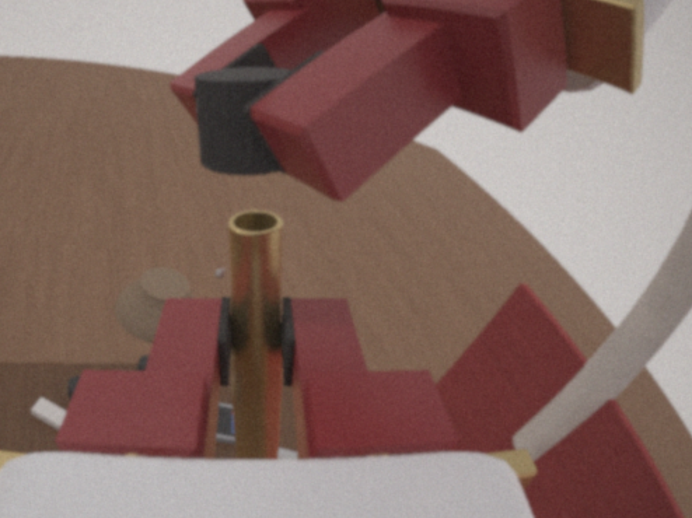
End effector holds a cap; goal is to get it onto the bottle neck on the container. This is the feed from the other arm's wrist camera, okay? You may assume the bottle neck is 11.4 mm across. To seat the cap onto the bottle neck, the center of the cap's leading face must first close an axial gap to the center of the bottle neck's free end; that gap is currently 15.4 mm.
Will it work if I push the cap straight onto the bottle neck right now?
Not yet. Move the cap 1.2 mm right and 4.4 mm farther from the camera. Then guide it straight on.
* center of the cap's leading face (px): [248, 158]
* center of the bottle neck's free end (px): [255, 221]
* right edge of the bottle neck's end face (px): [282, 221]
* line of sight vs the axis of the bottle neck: 63°
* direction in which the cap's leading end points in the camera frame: [0.02, 0.75, 0.66]
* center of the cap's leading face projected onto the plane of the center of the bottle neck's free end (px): [249, 231]
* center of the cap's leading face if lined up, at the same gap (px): [255, 151]
